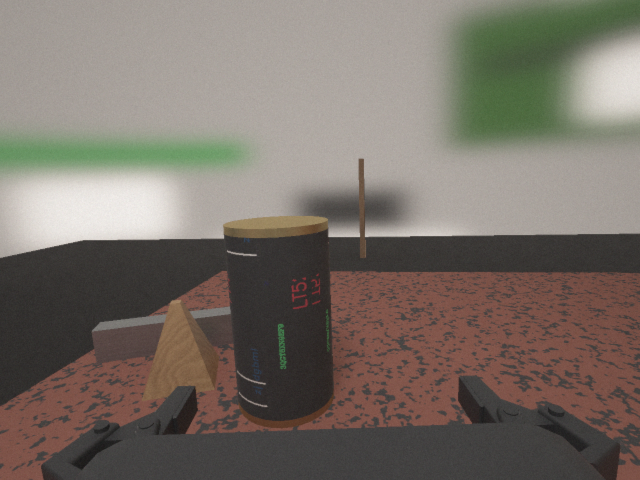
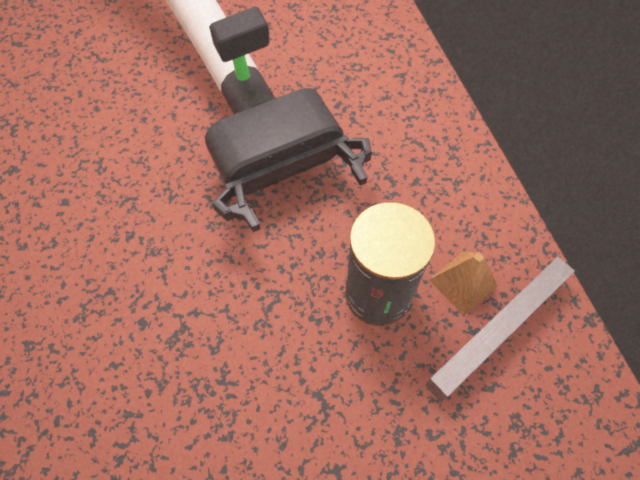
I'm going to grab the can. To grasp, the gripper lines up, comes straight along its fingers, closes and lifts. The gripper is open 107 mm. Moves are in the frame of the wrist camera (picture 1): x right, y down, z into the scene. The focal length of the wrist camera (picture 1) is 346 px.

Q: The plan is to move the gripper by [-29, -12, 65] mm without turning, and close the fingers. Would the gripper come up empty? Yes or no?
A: Yes

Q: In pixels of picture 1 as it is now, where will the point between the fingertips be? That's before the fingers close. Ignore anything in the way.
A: [276, 323]

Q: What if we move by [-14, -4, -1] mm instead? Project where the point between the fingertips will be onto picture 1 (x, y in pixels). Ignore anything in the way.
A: [292, 383]

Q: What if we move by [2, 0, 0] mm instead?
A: [331, 393]
